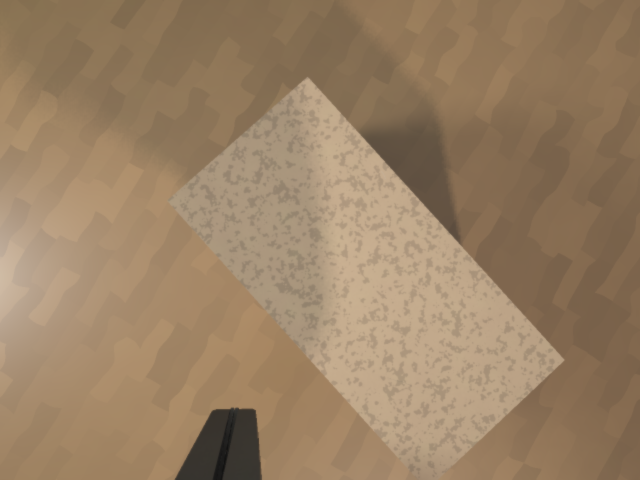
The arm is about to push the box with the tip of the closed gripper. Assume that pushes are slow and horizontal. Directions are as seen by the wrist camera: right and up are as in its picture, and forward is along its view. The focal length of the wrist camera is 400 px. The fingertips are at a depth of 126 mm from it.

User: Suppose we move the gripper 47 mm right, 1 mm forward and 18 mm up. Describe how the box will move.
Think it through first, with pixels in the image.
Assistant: The push goes from [236, 415] to [385, 357].
In the image, it goes mostly right.
The center of mass is at [354, 274]. Projected to the push's height, it's at [362, 278].
The push's line passes below the center of mass.
Pushing right, below the center of mass, turns it counterclockwise.
Answer: It slides, and turns counterclockwise by about 20° (seen from above).

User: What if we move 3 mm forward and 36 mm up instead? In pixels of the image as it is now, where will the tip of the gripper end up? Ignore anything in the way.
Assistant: [238, 297]

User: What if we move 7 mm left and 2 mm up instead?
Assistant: [213, 407]

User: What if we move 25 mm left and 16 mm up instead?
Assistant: [155, 363]

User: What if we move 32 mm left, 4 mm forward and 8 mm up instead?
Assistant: [139, 385]

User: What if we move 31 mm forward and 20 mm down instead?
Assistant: [252, 432]

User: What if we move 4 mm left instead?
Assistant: [222, 415]
